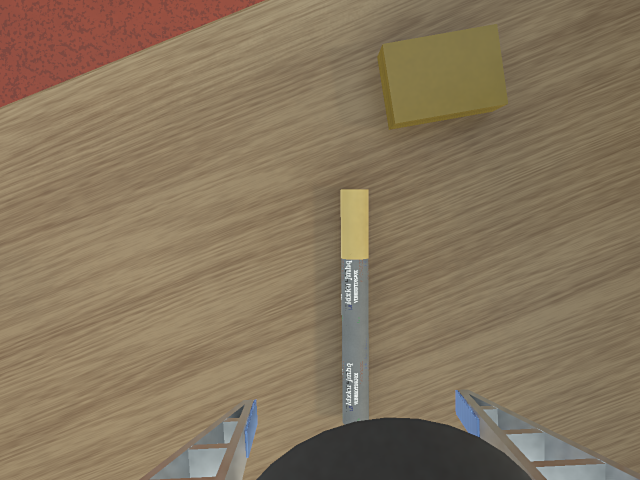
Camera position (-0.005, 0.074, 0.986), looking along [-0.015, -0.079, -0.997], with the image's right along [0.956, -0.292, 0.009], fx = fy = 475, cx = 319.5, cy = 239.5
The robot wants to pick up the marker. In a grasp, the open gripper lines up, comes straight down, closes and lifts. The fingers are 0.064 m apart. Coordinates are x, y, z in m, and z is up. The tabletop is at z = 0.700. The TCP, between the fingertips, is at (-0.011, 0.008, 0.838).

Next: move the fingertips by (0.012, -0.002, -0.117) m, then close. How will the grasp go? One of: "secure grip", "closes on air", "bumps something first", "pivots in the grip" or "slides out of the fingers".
closes on air

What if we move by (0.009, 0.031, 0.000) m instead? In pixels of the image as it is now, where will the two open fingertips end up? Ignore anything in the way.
(255, 310) and (456, 301)

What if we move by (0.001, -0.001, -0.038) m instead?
(270, 372) and (429, 364)

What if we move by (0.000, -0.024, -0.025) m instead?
(284, 441) and (453, 433)

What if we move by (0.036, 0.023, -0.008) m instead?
(343, 305) and (534, 297)

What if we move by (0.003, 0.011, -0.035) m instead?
(266, 345) and (429, 337)

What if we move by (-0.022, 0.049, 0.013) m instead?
(126, 294) and (349, 284)

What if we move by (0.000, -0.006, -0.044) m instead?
(274, 377) and (428, 370)

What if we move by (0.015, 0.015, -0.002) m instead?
(289, 352) and (487, 342)
